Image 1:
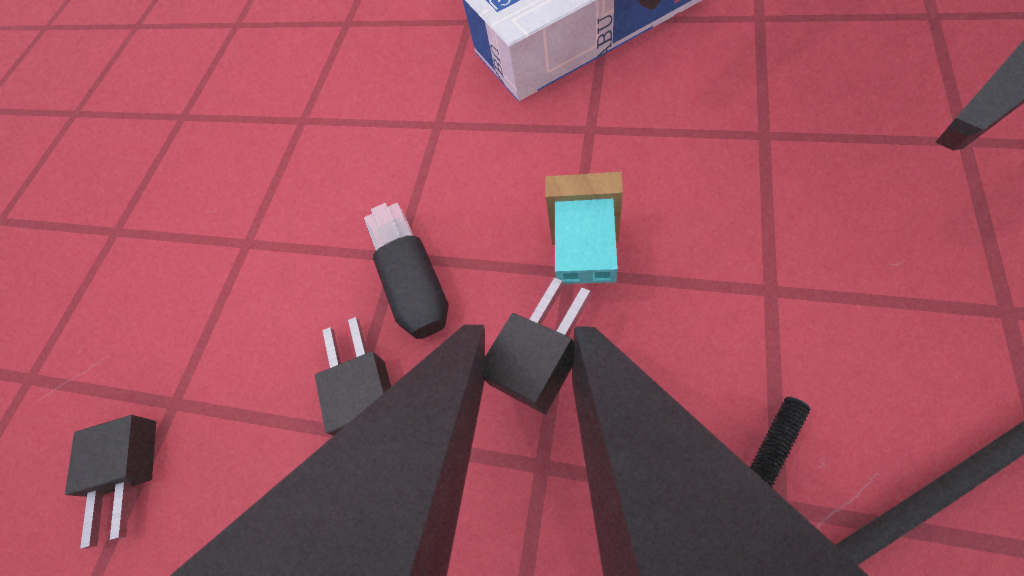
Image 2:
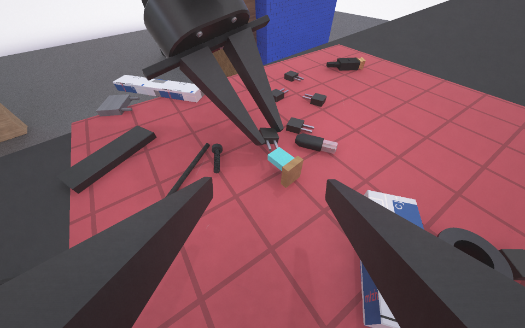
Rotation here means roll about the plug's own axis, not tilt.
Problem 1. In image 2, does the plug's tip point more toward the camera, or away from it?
toward
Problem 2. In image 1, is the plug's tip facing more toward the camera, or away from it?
away
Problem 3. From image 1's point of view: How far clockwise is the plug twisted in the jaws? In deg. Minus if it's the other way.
-20
